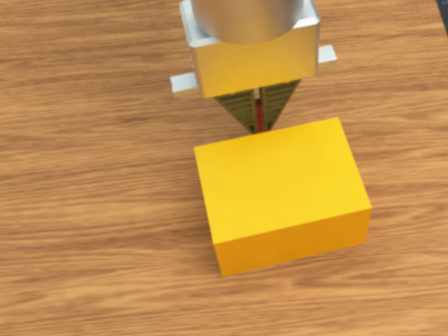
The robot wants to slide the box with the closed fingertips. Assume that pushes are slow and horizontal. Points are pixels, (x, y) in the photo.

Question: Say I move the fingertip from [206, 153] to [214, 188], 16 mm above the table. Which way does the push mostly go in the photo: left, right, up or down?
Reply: down

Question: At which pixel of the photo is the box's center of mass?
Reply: [280, 196]

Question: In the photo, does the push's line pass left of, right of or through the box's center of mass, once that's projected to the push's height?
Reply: Left of it

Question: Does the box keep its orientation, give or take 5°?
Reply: No.
